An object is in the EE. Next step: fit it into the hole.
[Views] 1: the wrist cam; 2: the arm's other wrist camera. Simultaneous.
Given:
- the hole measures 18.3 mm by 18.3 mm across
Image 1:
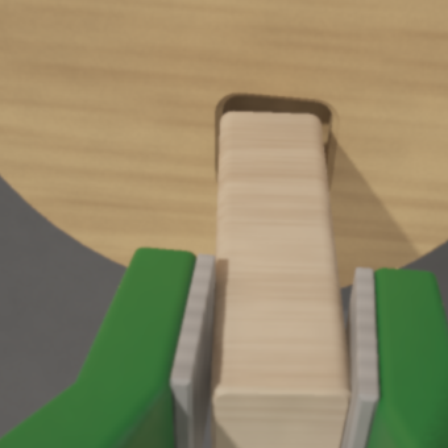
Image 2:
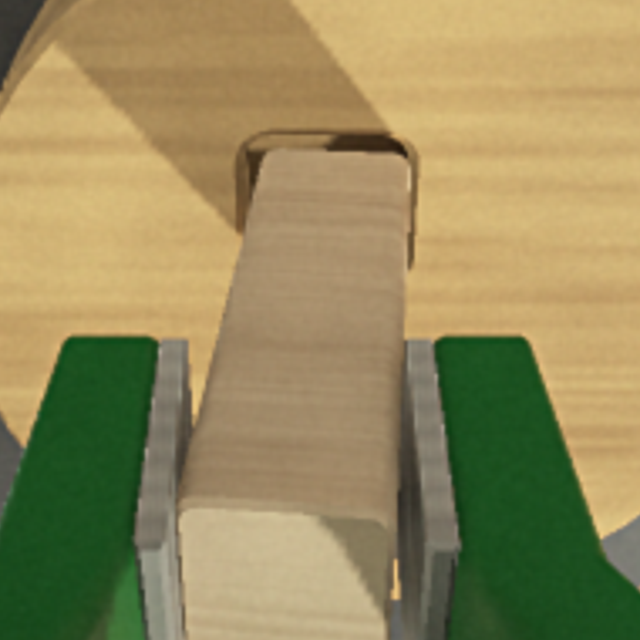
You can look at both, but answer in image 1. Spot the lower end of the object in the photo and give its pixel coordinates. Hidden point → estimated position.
(269, 154)
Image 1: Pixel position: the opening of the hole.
(275, 150)
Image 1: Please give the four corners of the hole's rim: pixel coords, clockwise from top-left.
(222, 97), (334, 107), (323, 198), (221, 189)
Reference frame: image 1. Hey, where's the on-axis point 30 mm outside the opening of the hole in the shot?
(261, 269)
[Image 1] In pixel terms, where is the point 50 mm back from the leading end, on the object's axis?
(277, 383)
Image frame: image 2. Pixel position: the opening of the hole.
(326, 212)
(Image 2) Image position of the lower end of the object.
(335, 214)
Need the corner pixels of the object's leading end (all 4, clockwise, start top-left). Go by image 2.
(267, 150), (406, 156), (399, 274), (268, 268)
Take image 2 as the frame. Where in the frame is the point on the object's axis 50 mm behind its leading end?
(293, 517)
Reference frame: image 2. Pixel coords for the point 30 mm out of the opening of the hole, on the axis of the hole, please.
(332, 368)
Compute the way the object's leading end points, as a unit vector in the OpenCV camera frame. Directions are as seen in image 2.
[0.09, -0.54, 0.83]
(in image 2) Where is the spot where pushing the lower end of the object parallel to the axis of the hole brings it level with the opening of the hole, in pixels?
(334, 210)
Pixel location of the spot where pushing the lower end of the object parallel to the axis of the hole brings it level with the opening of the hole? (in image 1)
(269, 151)
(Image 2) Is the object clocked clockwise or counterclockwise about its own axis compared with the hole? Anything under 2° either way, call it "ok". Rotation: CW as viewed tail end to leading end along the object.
ok
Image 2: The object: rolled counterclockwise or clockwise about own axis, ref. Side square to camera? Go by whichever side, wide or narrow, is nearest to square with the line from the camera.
Counterclockwise
